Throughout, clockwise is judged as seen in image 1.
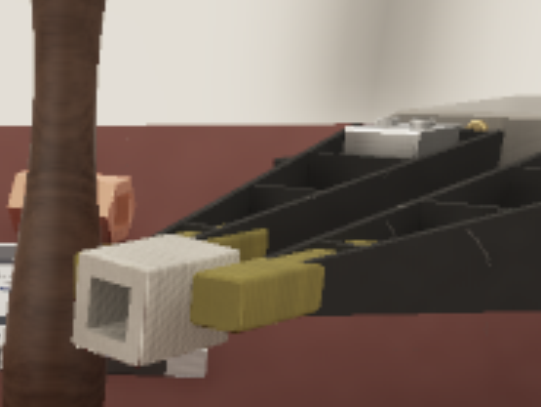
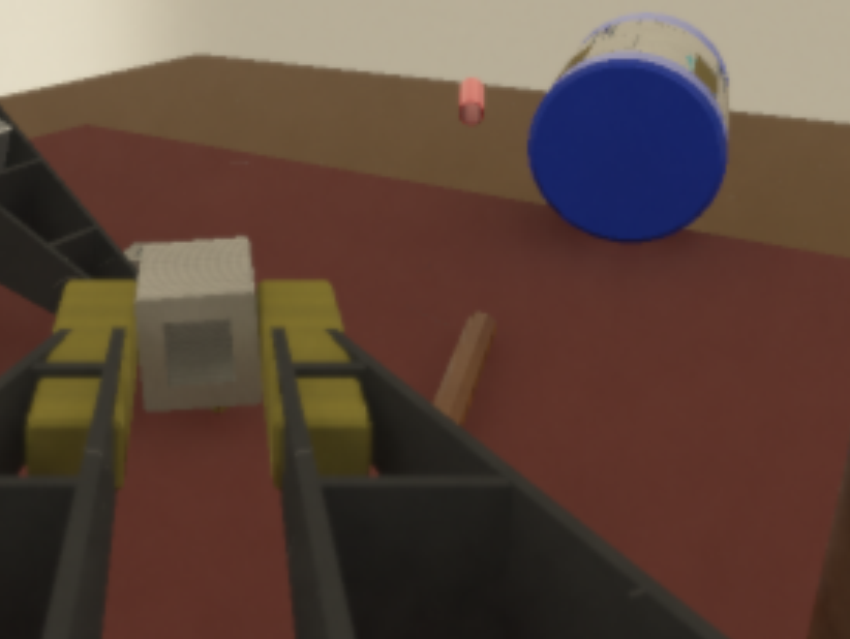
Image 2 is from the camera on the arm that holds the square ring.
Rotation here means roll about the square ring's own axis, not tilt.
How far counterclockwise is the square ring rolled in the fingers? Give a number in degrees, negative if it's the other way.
-4
